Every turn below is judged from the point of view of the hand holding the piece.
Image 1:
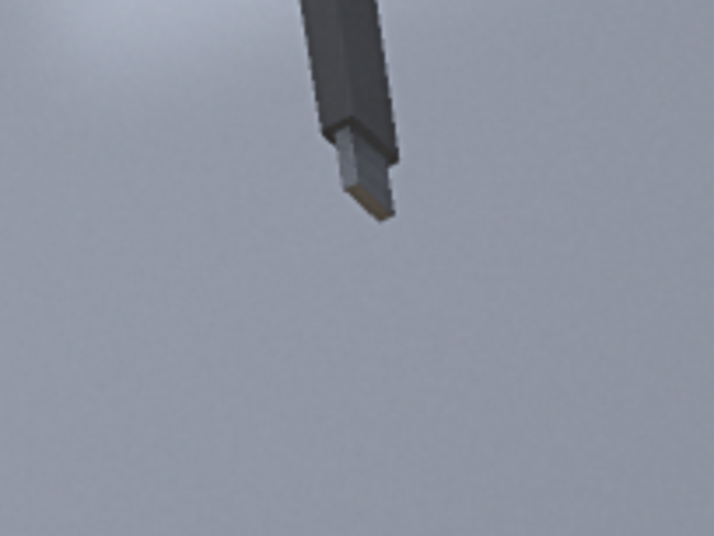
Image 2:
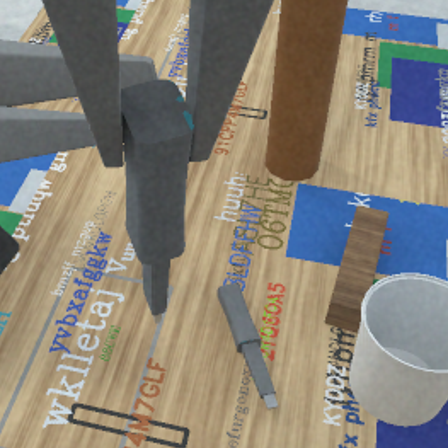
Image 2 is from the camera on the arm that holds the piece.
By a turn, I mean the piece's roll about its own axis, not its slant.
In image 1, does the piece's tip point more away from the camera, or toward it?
toward
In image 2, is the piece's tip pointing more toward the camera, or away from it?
away
